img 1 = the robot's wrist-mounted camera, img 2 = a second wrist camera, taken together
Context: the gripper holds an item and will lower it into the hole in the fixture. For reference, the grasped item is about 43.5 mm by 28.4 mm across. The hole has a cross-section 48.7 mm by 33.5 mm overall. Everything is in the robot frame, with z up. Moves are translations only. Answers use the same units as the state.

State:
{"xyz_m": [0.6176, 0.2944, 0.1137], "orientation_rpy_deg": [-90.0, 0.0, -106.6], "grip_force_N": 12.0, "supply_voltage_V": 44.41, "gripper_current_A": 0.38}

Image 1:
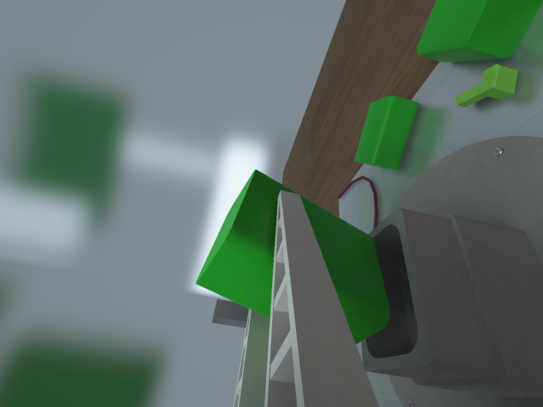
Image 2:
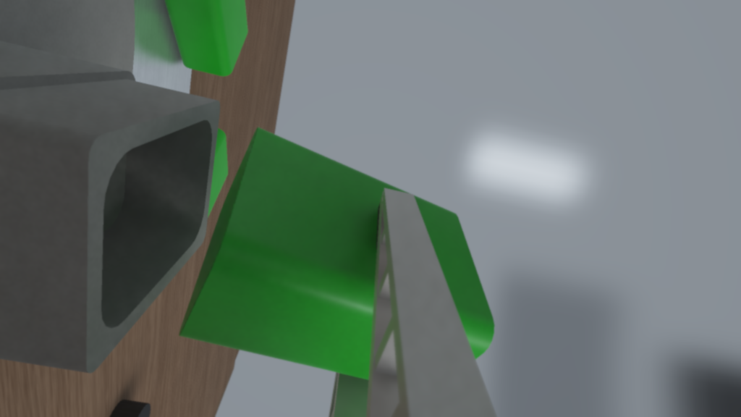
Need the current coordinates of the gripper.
[0.6176, 0.2944, 0.1137]

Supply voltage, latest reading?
44.41 V

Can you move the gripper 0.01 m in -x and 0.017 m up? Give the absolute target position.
[0.6076, 0.2944, 0.1307]
